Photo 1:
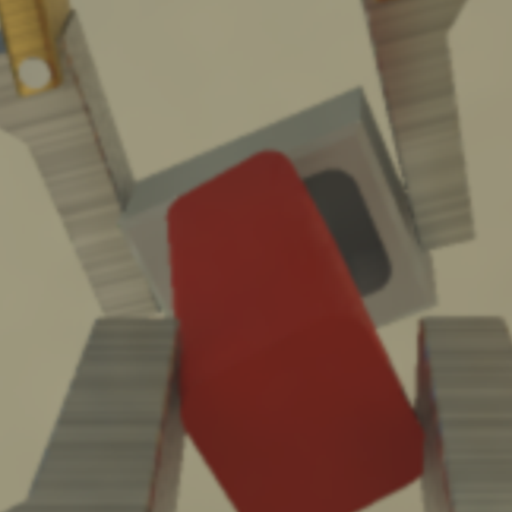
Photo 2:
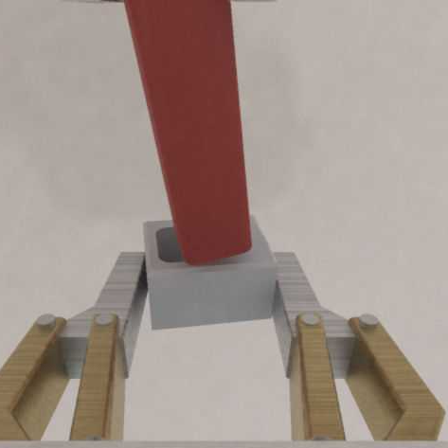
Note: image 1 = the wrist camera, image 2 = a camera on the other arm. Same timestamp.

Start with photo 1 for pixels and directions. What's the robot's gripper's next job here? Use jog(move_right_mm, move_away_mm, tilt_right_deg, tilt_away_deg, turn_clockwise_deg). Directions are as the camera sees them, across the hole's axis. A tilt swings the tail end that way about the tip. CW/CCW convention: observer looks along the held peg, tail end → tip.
jog(9.0, 2.3, -8, 5, 4)
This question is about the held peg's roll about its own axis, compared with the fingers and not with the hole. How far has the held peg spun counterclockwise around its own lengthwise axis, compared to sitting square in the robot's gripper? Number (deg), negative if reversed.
28
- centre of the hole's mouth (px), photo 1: (310, 248)
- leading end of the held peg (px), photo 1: (251, 234)
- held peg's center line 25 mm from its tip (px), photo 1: (266, 285)
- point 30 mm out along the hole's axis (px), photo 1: (302, 325)
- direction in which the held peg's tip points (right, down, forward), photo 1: [-0.10, -0.40, 0.91]
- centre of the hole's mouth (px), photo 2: (189, 242)
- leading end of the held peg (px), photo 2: (212, 240)
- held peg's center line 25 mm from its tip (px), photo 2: (200, 162)
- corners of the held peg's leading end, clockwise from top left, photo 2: (174, 232), (235, 216), (255, 250), (186, 267)
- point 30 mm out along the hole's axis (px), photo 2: (188, 150)
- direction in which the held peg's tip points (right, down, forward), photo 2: [0.14, 0.76, 0.63]
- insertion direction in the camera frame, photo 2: [-0.02, 0.78, 0.62]
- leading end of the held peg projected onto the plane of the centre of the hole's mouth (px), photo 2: (212, 252)
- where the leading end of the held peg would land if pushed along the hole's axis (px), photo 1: (254, 224)
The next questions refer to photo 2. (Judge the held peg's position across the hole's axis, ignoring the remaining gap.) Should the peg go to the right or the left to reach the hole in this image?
The left
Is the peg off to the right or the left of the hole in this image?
The right
